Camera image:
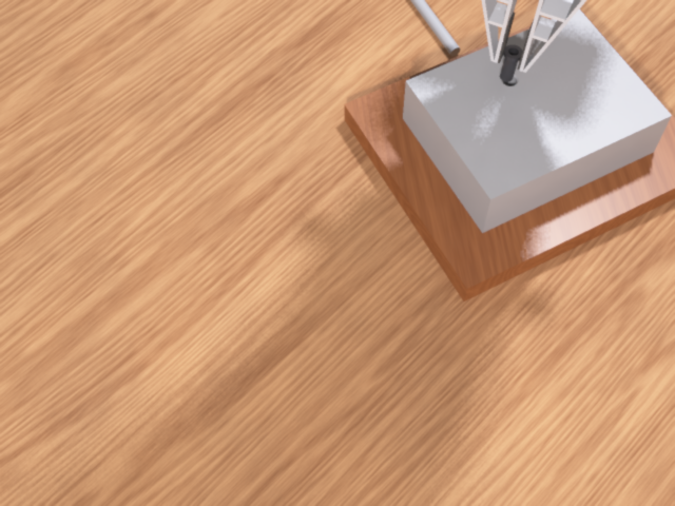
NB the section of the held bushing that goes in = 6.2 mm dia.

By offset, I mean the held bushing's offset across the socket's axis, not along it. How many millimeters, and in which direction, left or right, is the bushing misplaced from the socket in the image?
1.9 mm, left
